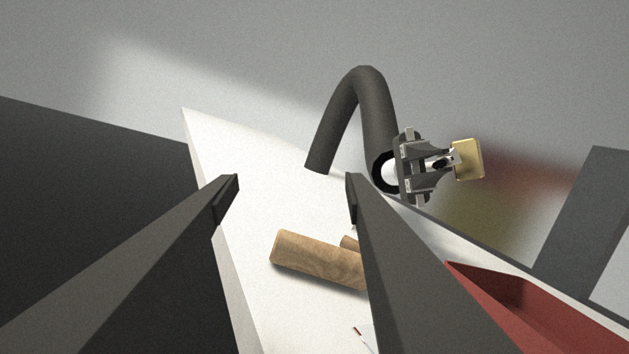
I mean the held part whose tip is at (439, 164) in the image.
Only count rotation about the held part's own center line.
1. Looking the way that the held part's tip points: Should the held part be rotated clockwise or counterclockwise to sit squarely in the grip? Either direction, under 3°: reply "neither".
counterclockwise
